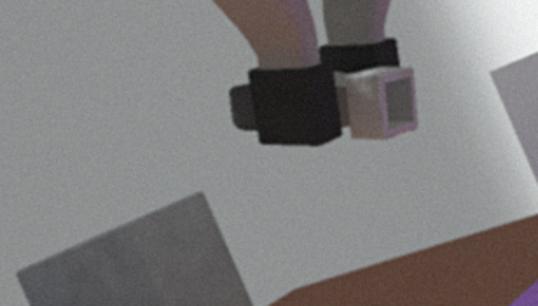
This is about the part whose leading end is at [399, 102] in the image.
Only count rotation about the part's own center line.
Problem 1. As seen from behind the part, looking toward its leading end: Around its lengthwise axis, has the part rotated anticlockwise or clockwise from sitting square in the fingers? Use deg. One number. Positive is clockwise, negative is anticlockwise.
-5
